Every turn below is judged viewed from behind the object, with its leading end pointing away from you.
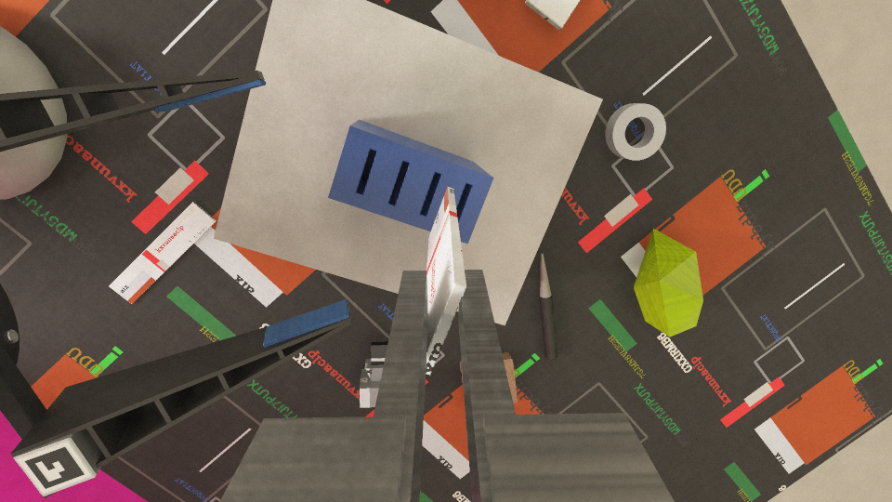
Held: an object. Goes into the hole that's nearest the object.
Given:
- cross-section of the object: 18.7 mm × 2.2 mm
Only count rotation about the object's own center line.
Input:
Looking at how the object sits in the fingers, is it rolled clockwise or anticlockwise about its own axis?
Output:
Clockwise
